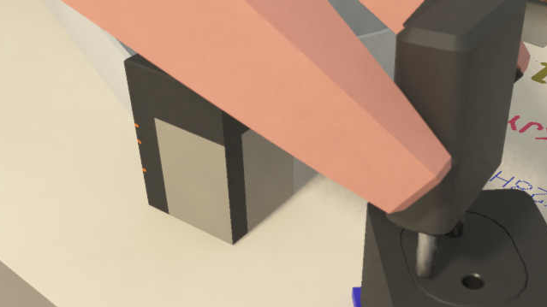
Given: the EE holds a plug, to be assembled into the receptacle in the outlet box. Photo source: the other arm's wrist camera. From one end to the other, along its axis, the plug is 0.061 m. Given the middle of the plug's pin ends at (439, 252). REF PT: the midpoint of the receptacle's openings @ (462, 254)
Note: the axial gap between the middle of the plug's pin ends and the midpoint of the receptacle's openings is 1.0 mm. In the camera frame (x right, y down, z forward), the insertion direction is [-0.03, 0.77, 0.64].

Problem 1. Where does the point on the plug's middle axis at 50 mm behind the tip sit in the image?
(461, 56)

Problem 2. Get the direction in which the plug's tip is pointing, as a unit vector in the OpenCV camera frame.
[-0.01, 0.82, 0.57]

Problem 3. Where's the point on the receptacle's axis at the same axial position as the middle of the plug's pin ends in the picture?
(462, 251)

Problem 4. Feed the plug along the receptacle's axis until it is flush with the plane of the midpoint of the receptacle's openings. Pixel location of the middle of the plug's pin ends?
(439, 255)

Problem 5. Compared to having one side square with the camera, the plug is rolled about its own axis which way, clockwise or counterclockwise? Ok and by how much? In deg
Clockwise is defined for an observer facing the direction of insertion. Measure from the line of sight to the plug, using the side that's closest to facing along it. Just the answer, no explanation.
clockwise, 18°

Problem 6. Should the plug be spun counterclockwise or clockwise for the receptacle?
Counterclockwise

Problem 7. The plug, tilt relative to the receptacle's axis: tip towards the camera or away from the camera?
towards

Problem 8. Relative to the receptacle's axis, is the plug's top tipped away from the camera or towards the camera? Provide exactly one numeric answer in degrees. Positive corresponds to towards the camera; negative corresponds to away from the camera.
-5

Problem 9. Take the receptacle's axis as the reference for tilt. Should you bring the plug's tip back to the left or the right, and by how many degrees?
The left, 2°

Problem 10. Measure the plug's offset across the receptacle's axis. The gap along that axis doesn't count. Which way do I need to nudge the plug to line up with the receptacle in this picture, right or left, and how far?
Right, 5.6 mm

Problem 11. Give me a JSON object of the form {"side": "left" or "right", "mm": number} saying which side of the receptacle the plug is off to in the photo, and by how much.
{"side": "left", "mm": 5.6}
